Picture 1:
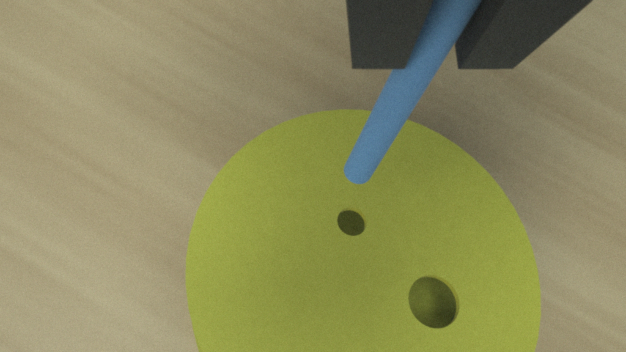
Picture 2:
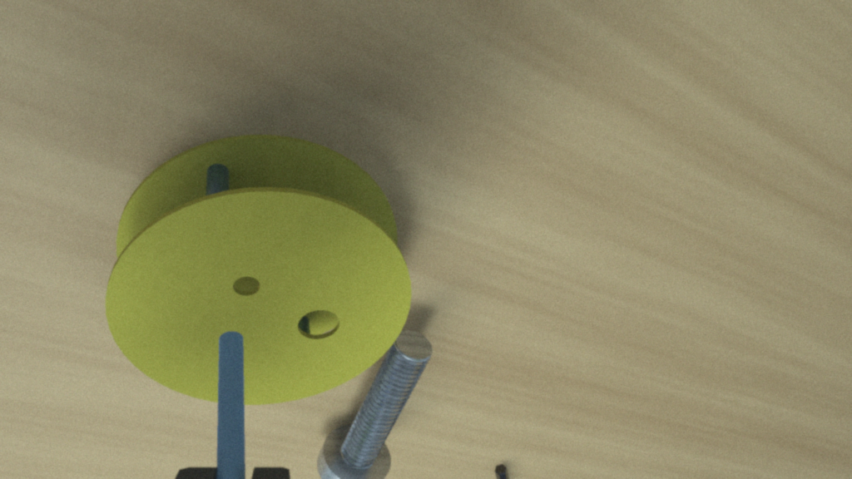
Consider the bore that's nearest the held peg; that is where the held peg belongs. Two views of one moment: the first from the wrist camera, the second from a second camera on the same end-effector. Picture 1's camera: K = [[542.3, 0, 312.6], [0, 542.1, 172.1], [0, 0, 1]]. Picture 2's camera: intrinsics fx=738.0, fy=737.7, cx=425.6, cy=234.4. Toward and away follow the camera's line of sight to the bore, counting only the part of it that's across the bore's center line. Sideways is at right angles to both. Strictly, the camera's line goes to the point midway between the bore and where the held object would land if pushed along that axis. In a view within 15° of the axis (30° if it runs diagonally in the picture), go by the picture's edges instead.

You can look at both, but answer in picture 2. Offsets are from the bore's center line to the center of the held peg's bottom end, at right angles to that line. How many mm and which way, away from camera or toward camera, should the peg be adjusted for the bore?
2 mm away from the camera.

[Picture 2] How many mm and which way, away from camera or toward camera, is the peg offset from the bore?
2 mm toward the camera.

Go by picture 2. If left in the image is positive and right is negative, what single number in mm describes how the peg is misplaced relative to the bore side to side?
+3 mm

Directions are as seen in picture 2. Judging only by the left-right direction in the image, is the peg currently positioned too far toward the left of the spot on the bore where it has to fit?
Yes
